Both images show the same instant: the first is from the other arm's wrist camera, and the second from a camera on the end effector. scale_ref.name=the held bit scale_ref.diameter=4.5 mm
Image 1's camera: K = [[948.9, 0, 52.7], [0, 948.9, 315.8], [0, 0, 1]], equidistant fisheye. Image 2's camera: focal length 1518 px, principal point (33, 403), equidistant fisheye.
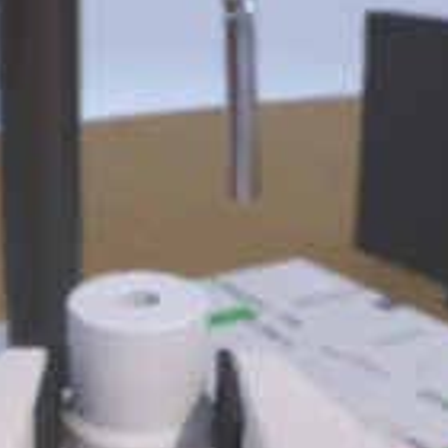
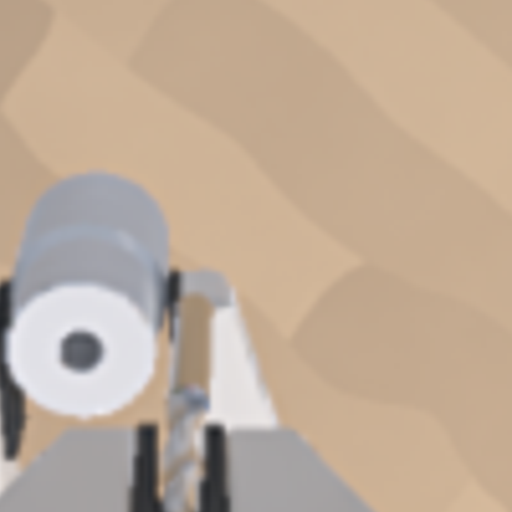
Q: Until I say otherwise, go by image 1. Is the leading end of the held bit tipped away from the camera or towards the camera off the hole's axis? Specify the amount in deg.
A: Towards, 2°

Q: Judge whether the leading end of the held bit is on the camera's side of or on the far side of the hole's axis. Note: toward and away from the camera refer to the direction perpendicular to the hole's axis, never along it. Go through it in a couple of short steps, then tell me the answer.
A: Image 1: leading end at (243, 200), hole at (137, 298)
Image 2: leading end at (195, 309), hole at (80, 351)
Let g be the gap along the axis, d the offset away from image 1's camera, and s the offset to the right in image 1
s ≈ 14.5 mm
In image 1 it looks 13.5 mm out along the axis: 0.91 g + 0.41 d - 0.03 s = 13.5
In image 2 it looks -6.9 mm out along the axis: 0.43 g - 0.89 d - 0.15 s = -6.9
Solving: g = 10.6 mm, d = 10.4 mm
Answer: Far side

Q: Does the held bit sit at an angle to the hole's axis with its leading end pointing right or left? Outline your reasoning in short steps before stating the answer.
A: Leading end at (243, 200)
20 mm back along its center line: (240, 58)
If it were straight, that would be at (245, 59)
The difference has a component of 4.7 px left
At about 7.42 px/mm, that's 4.7 / 7.42 = 0.6 mm
Its back end leans asin(0.6 / 20) = 2° that way, so its leading end points right
Answer: Right
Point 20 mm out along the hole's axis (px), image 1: (135, 154)
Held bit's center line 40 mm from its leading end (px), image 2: (183, 468)
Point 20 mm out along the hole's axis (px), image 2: (69, 424)
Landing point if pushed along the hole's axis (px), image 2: (194, 275)
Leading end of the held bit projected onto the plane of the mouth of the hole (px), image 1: (241, 270)
